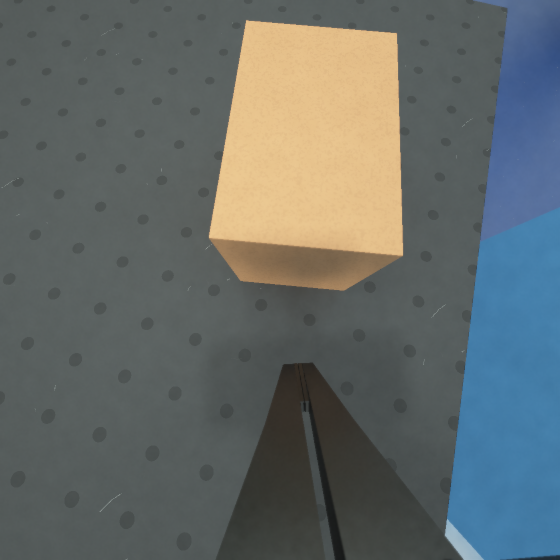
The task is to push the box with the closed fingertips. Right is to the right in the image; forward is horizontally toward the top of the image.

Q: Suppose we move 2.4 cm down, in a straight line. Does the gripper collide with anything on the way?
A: No

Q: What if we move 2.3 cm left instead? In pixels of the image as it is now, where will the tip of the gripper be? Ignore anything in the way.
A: (254, 367)

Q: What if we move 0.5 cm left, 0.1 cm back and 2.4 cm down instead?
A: (285, 362)
